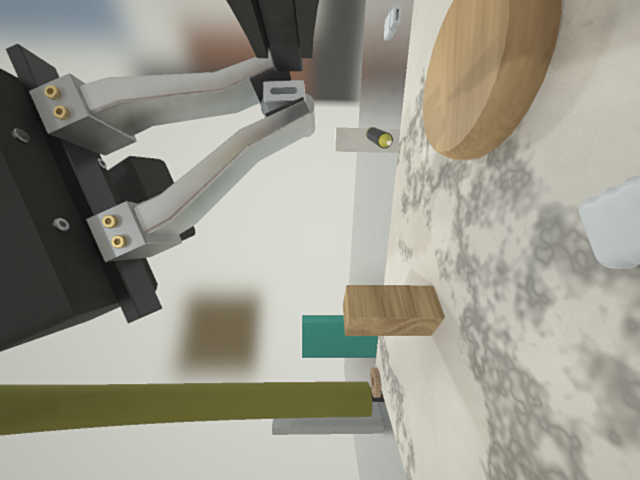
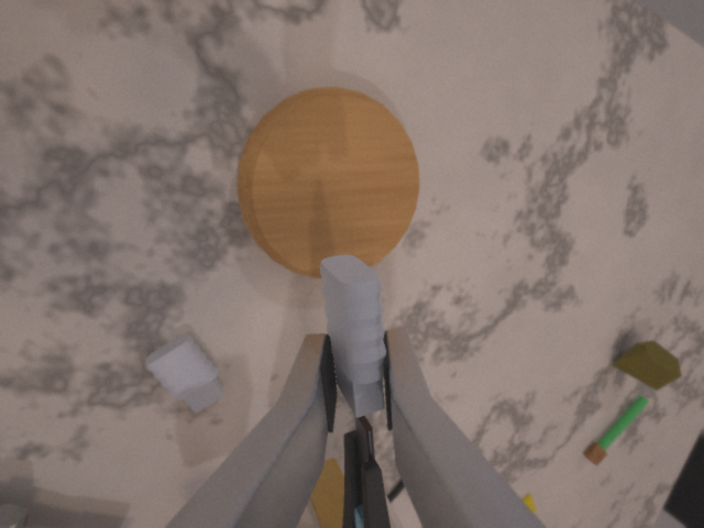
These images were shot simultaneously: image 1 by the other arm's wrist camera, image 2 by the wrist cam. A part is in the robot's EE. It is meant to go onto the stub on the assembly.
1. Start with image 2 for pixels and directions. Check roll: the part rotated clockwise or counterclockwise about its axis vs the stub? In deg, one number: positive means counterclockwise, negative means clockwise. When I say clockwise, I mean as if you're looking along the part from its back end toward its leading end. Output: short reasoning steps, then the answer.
Across its leading end, its midline runs from x=345, y=399 to x=372, y=391
Matched to the stub, that would run from x=345, y=400 to x=372, y=391
So it's rolled about 2° clockwise
Answer: -2

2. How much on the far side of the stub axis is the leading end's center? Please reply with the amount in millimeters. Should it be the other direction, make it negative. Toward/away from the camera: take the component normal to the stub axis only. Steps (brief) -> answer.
Image 2: leading end at x=359, y=395, stub at x=363, y=419
Image 1: leading end at x=283, y=90, stub at x=288, y=68
Let g be the gap along the axis, d the offset away from image 2's camera, and s the offset to the right in image 2
s ≈ -0.4 mm
In image 2 it looks 5.9 mm out along the axis: 0.76 g + 0.65 d = 5.9
In image 1 it looks -3.5 mm across the axis (right is positive): 0.99 d - 0.16 s = -3.5
Solving: g = 10.8 mm, d = -3.6 mm
Answer: -3.6

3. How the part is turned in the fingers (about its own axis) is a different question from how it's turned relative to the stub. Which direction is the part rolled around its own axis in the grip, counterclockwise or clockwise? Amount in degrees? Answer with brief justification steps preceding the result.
Across its leading end, its midline runs from x=345, y=399 to x=372, y=391
Square in the fingers, that would run from x=344, y=396 to x=374, y=394
So it's rolled about 22° counterclockwise
Answer: Counterclockwise, 22°
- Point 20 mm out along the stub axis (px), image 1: x=294, y=98
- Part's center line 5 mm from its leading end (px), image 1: x=285, y=97
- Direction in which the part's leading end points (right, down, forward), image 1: [0.00, 0.00, -1.00]
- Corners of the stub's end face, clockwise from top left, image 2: x=353, y=410, x=359, y=407, x=373, y=429, x=366, y=431
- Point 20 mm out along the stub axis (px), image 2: x=357, y=358
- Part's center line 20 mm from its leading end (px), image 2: x=353, y=329
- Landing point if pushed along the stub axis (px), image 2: x=362, y=428
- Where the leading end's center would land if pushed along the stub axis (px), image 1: x=279, y=73

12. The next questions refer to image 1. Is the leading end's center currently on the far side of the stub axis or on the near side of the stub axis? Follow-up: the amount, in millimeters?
Near side, 0.9 mm

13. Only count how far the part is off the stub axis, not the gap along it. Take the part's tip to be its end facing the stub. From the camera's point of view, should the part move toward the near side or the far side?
Toward the far side.
